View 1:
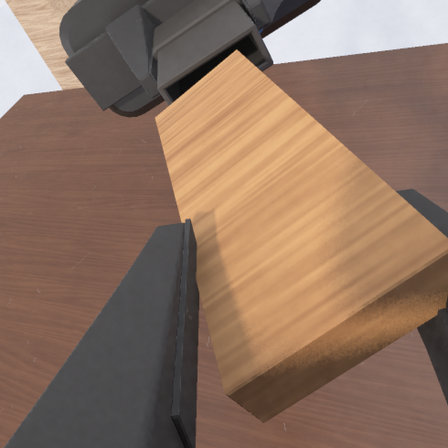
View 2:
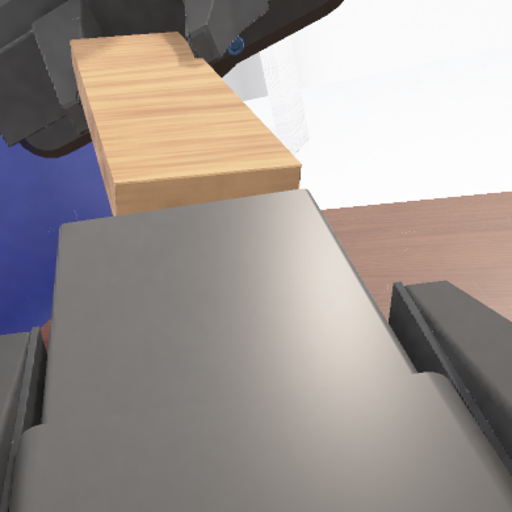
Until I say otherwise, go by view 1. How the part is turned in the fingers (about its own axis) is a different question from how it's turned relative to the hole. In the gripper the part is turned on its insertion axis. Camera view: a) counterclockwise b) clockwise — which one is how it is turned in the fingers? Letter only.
a
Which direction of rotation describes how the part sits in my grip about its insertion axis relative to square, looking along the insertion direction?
Counterclockwise
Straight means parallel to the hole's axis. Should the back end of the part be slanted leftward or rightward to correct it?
It should be slanted leftward.
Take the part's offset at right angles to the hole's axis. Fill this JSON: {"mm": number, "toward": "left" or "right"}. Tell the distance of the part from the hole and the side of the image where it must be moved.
{"mm": 4.0, "toward": "right"}
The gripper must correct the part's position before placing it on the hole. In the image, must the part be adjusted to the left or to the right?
To the right
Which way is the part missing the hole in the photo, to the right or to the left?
It's missing it to the left.
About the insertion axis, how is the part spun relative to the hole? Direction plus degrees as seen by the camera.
CCW 5°
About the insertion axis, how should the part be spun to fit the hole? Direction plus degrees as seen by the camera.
CW 5°
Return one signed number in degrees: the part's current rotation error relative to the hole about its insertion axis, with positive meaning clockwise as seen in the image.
-5
